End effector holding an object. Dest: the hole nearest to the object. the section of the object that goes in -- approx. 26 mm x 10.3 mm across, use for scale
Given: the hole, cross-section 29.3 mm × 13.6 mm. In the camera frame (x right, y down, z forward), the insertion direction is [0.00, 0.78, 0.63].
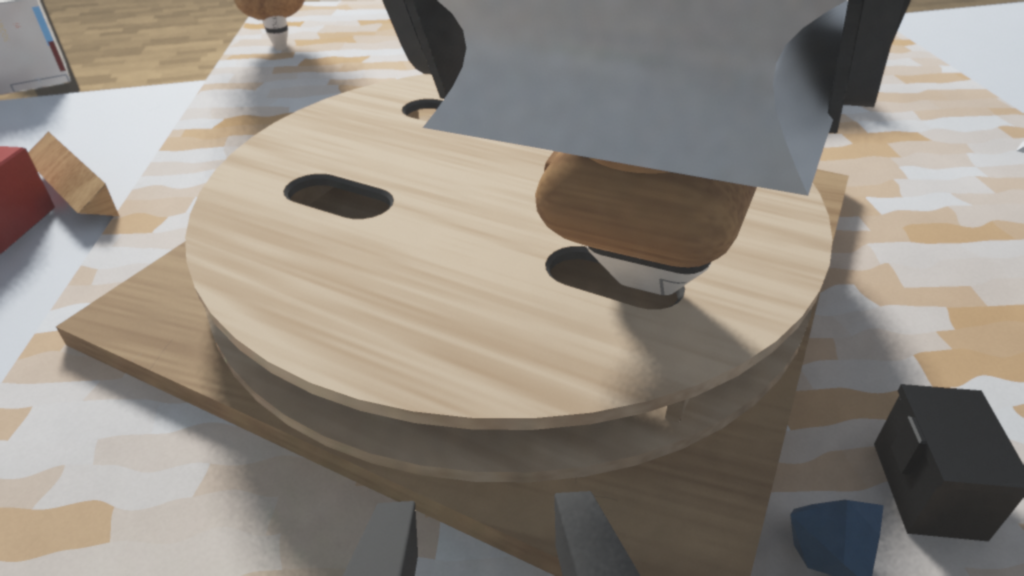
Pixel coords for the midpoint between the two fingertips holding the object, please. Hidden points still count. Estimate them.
[635, 72]

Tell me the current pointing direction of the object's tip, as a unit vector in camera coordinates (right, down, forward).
[0.13, 0.69, 0.71]

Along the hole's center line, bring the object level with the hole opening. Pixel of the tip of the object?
[646, 284]

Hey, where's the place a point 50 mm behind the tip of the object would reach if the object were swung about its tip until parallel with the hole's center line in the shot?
[683, 49]

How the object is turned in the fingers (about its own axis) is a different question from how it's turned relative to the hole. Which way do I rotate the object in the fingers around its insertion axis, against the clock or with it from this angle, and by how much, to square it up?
Against the clock, 3°

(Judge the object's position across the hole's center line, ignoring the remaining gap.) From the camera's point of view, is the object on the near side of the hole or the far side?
The near side.

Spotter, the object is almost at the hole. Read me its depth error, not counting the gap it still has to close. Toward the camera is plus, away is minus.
+1.7 mm

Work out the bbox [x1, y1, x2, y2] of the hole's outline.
[549, 248, 680, 306]

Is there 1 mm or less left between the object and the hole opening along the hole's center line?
yes

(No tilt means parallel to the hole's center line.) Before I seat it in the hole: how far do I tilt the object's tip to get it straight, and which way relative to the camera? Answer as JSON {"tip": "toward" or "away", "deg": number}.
{"tip": "toward", "deg": 8}

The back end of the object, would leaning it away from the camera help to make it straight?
Yes

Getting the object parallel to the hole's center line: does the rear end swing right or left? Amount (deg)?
right, 6°

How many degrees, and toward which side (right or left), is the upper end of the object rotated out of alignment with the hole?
6° to the left

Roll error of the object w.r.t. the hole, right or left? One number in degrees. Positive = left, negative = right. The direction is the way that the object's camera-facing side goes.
0

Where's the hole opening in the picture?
[613, 275]

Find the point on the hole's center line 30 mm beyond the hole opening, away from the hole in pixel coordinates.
[627, 151]

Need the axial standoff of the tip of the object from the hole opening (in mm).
0.8 mm

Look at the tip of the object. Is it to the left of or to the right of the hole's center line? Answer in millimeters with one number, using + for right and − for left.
7.2

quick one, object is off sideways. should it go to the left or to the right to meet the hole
to the left

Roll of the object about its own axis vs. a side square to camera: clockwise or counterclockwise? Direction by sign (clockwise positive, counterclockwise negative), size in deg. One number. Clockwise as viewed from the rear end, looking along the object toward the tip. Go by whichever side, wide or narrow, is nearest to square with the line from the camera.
18

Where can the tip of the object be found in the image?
[646, 281]
